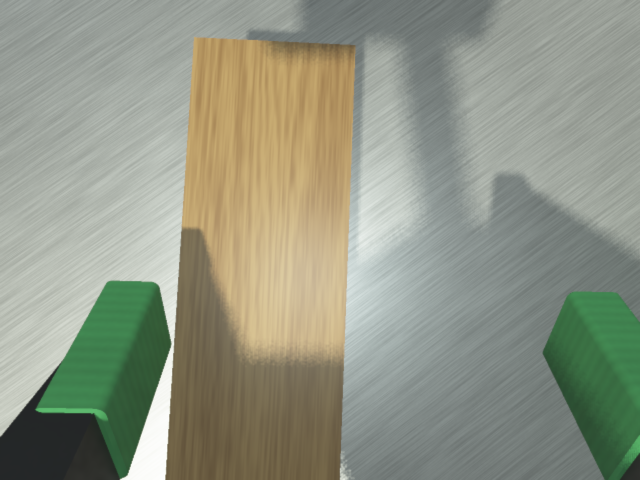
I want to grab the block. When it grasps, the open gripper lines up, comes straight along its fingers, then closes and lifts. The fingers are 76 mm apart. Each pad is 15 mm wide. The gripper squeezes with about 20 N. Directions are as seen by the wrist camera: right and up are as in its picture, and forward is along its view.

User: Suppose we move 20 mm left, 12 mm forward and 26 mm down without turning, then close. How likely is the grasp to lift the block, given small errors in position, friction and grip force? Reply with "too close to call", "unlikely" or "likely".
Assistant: likely

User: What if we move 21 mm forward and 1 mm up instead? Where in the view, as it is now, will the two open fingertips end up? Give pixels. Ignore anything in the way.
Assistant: [195, 296] and [510, 303]

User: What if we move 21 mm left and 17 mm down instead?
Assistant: [57, 403] and [445, 410]

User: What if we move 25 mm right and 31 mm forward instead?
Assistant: [301, 296] and [591, 303]

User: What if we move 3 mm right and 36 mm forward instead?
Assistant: [220, 294] and [499, 300]
